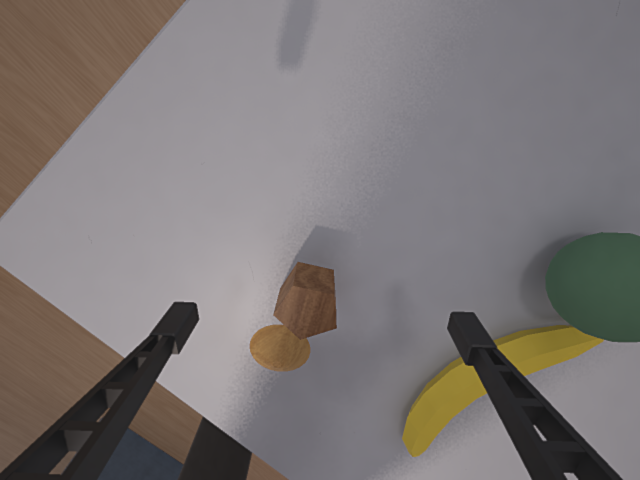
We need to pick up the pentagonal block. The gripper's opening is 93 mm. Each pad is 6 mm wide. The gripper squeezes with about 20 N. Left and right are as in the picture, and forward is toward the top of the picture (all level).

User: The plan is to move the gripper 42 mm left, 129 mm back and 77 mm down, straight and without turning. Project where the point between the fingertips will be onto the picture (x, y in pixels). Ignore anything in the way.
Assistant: [269, 389]

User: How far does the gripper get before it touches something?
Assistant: All the way

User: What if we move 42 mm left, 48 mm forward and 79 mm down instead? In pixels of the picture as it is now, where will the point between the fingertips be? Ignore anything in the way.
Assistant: [249, 150]

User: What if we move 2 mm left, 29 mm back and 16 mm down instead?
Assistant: [319, 346]
